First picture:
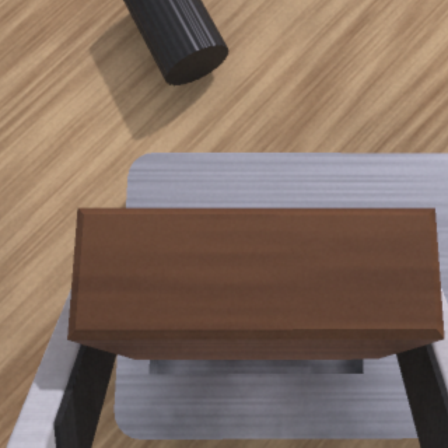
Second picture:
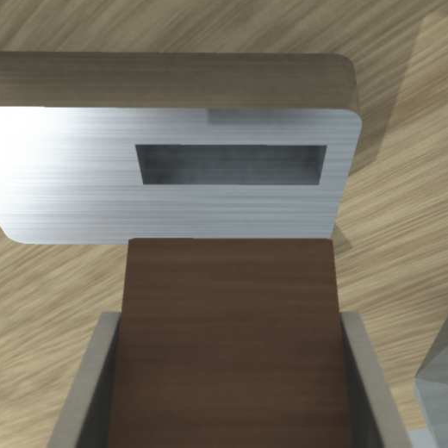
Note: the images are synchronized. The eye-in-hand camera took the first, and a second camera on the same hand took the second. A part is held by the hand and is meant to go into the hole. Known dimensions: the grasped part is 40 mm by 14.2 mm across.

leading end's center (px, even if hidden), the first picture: (256, 316)
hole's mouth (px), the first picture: (256, 332)
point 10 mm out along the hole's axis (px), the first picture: (256, 328)
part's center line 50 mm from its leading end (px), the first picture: (256, 274)
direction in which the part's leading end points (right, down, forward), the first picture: [-0.02, 0.33, 0.94]
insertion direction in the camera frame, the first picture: [-0.02, 0.33, 0.94]
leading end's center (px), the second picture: (230, 252)
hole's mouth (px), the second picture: (231, 165)
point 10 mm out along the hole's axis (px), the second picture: (231, 203)
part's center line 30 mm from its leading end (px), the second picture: (230, 399)
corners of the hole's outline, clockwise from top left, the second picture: (134, 144), (327, 145), (318, 185), (143, 184)
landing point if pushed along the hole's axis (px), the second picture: (231, 169)
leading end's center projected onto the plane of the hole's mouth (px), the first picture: (256, 326)

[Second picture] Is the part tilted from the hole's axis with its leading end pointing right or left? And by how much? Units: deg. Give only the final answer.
0 degrees

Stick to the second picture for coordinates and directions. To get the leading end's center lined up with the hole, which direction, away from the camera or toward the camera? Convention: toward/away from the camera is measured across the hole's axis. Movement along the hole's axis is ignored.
toward

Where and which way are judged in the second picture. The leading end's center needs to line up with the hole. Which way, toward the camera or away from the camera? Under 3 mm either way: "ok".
ok

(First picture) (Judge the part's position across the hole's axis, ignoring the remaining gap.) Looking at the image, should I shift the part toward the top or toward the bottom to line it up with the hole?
Shift it toward the bottom of the image.

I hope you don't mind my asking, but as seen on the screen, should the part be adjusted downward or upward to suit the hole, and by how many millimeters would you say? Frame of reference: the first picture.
Downward, 1 mm
